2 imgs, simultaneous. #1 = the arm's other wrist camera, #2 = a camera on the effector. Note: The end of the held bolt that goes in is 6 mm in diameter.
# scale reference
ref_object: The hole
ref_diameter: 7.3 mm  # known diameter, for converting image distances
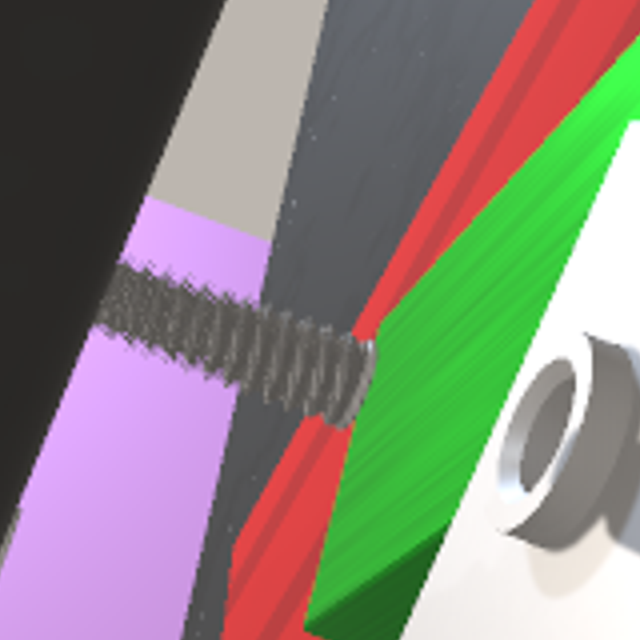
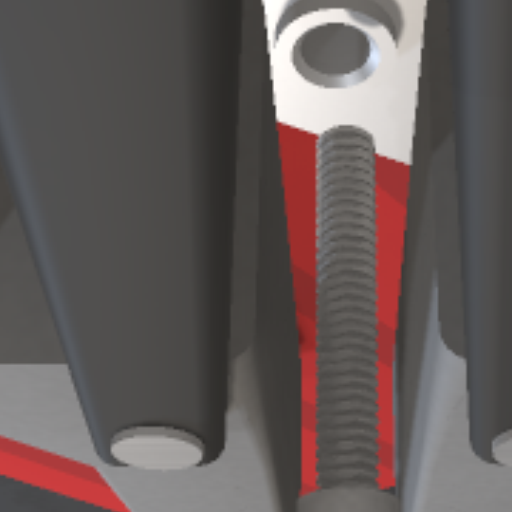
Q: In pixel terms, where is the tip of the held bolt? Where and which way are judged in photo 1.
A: x=360, y=387

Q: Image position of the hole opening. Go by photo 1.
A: x=534, y=429

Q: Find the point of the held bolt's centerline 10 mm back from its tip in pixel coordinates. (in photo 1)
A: x=199, y=328

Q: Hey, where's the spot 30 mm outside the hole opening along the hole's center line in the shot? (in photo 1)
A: x=52, y=245

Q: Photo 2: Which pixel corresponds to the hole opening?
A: x=335, y=57

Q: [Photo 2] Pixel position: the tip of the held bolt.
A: x=345, y=142

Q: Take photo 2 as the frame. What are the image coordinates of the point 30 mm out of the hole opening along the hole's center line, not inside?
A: x=336, y=312

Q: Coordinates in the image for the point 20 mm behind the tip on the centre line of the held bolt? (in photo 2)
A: x=346, y=321

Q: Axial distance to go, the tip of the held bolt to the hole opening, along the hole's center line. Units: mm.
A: 9.8 mm

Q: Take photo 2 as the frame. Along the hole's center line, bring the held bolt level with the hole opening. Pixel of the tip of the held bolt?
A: x=345, y=64

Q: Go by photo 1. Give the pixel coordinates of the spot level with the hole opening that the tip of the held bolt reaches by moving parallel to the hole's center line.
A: x=522, y=449

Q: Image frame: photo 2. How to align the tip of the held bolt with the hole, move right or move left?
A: left

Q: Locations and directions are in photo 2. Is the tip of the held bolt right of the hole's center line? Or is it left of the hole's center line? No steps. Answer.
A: right

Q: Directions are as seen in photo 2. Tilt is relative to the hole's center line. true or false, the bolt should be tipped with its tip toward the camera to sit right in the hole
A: false

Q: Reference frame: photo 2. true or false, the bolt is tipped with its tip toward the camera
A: true

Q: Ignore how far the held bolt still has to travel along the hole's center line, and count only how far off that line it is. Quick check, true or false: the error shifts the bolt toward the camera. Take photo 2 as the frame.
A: False

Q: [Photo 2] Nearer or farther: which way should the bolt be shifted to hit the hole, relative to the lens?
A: Nearer
